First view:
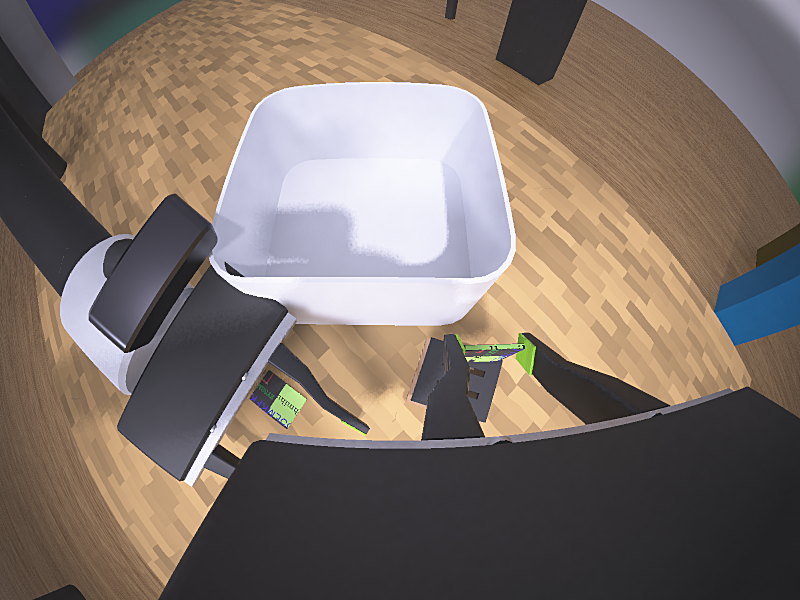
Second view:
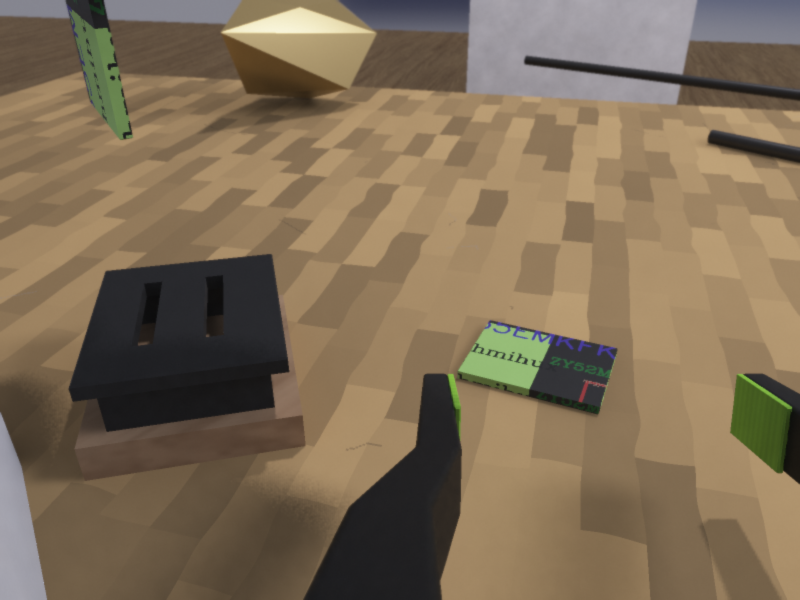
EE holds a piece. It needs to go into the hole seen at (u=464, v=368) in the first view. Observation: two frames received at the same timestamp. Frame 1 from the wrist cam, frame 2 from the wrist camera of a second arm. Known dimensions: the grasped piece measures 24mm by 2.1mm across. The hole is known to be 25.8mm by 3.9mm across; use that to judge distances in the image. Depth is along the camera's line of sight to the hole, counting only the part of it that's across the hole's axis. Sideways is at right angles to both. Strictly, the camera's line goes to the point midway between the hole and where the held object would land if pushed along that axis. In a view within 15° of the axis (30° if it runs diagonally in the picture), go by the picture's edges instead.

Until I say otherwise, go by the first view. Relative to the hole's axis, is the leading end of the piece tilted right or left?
Right

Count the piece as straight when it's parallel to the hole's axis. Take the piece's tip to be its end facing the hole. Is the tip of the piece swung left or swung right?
It's swung right.

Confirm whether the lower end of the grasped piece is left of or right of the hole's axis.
Left

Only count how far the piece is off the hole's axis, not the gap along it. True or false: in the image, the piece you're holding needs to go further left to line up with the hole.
False

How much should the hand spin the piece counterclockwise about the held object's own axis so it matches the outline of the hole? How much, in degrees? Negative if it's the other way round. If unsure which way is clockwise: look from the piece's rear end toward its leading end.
-19
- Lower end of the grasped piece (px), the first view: (473, 359)
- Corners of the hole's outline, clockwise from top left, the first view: (444, 358), (485, 371), (483, 377), (442, 364)
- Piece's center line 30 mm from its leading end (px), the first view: (492, 348)
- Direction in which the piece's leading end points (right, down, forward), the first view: [0.00, 0.32, 0.95]
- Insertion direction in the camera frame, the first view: [-0.04, 0.30, 0.95]
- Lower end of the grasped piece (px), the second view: (110, 119)
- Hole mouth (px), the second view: (148, 311)
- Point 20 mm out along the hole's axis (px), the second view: (128, 223)
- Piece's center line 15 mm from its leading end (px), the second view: (89, 27)
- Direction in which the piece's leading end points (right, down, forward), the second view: [0.00, 0.84, 0.54]
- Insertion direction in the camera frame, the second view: [0.01, 0.86, 0.50]
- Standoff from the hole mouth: 41 mm
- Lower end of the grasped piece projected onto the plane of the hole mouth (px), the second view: (155, 323)
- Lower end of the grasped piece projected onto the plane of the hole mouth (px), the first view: (454, 368)

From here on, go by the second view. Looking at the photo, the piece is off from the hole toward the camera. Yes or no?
Yes

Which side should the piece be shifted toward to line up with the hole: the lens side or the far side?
the far side
